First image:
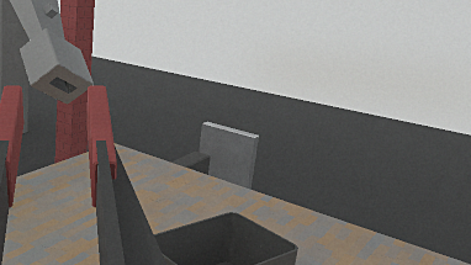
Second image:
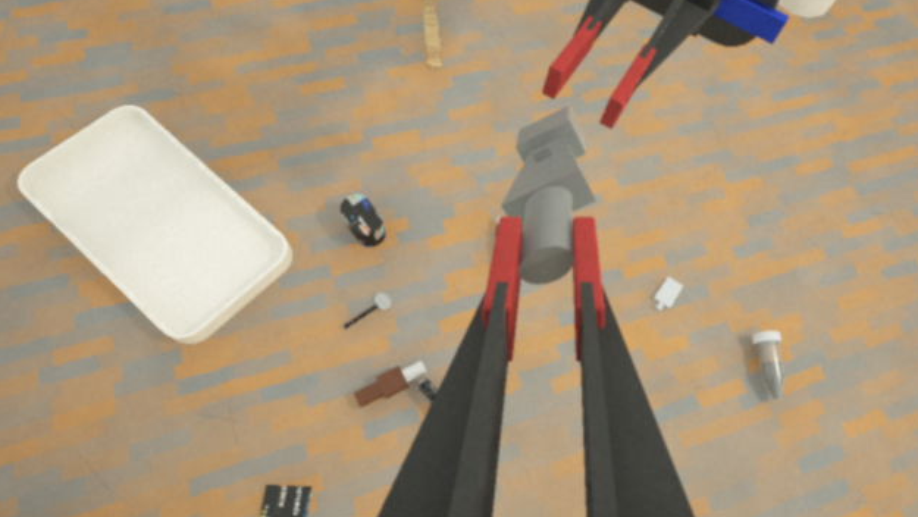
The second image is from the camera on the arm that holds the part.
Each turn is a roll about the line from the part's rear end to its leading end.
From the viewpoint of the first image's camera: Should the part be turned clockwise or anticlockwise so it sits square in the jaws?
Anticlockwise

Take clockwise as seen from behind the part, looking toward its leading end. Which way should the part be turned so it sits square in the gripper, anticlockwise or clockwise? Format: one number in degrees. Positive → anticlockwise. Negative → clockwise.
-27

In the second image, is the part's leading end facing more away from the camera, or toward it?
Away

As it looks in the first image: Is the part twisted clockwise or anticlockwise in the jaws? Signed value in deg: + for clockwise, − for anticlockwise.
27
